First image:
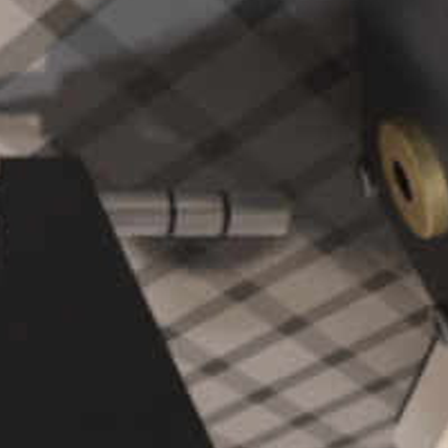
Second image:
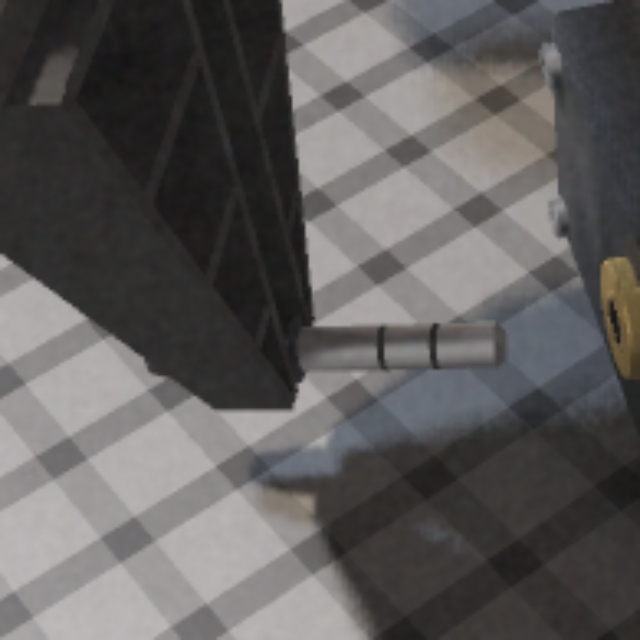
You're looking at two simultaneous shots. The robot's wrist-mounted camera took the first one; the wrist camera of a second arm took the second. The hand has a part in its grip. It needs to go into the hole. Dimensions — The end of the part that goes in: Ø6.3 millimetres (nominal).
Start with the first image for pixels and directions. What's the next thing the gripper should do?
Tilt the part's rear end 15 deg toward the bottom of the picture and 13 deg to the far side, pivoting on its tip. Then push it straight in.
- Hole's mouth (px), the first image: (402,180)
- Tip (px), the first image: (287,212)
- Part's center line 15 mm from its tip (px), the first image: (181,212)
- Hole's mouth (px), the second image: (614,321)
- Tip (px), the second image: (504,344)
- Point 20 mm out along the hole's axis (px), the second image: (475,350)
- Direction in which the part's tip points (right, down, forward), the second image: [0.98, 0.00, -0.20]
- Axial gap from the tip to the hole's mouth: 16 mm
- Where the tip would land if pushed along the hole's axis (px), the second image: (614,321)
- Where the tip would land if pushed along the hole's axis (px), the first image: (402,180)
